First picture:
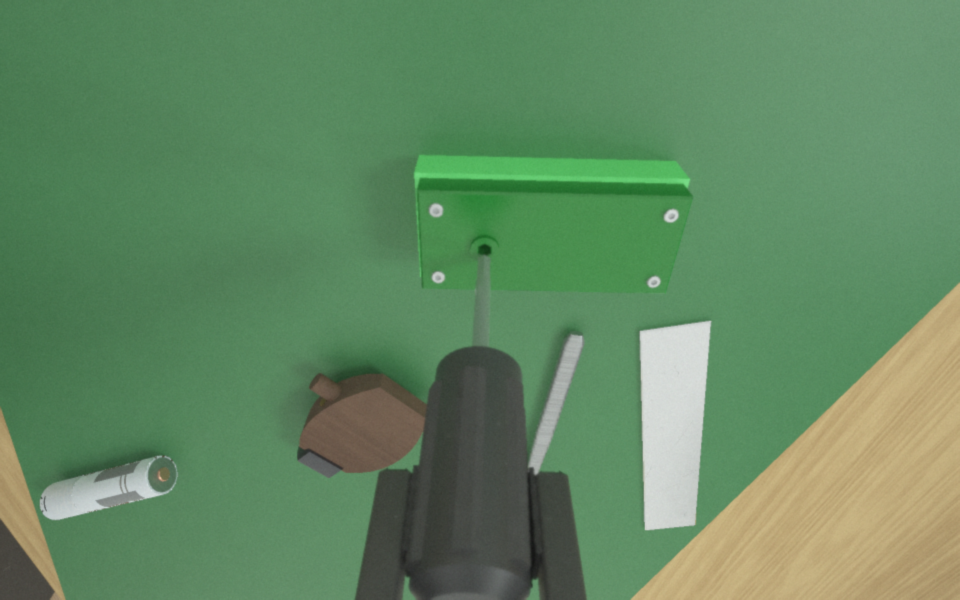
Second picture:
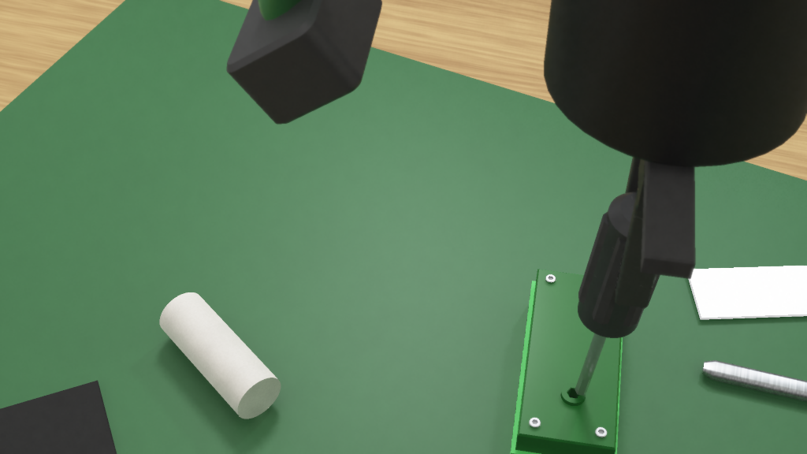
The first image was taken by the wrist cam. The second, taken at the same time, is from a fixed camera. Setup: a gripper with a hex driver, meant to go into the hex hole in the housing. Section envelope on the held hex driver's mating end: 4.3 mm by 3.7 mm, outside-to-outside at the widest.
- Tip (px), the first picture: (484, 260)
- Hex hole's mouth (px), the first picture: (484, 250)
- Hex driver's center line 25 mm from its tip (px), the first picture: (481, 315)
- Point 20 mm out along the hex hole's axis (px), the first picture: (484, 288)
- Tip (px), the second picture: (580, 391)
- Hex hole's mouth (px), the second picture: (573, 392)
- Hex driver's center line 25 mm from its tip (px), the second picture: (595, 350)
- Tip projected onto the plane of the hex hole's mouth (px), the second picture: (579, 394)
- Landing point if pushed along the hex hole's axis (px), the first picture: (484, 257)

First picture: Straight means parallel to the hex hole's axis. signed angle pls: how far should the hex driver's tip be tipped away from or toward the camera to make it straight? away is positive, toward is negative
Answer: +4.5°

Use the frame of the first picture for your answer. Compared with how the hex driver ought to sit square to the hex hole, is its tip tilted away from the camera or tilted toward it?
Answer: Toward it

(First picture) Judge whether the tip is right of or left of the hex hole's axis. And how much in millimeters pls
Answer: Left, 0.2 mm

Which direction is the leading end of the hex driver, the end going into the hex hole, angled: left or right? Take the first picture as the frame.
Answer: right

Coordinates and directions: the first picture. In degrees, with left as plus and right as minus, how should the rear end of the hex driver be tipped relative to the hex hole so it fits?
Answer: -1.6°

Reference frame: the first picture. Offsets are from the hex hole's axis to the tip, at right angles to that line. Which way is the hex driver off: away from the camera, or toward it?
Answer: away

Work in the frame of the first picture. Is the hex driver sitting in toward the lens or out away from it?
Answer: out
